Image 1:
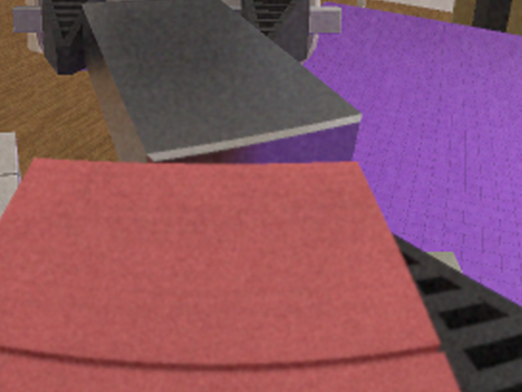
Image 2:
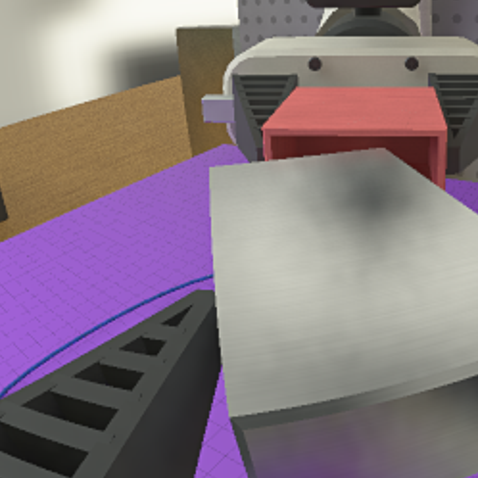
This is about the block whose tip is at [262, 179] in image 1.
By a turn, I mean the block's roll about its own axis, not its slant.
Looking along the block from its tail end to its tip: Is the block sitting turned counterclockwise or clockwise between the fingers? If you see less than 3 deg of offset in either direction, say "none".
none

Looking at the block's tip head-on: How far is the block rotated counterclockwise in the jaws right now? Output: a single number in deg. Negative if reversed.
-2

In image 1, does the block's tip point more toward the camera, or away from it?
toward
